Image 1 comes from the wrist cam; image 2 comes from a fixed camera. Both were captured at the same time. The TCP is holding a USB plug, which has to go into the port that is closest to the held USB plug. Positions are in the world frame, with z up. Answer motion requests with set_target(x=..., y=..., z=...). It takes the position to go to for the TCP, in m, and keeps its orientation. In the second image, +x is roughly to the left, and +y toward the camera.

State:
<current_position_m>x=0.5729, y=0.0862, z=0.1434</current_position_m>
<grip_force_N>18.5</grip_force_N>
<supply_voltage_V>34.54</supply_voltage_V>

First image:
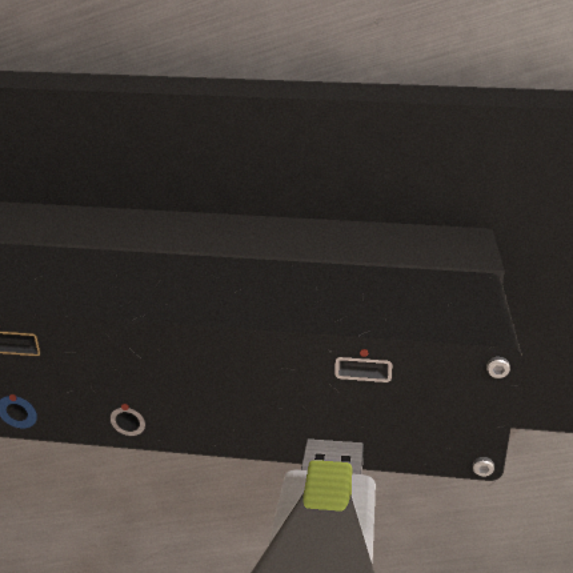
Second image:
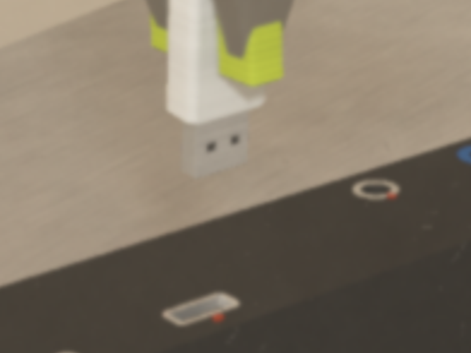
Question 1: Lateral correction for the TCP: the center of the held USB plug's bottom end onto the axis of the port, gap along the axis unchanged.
set_target(x=0.5762, y=0.0890, z=0.1434)
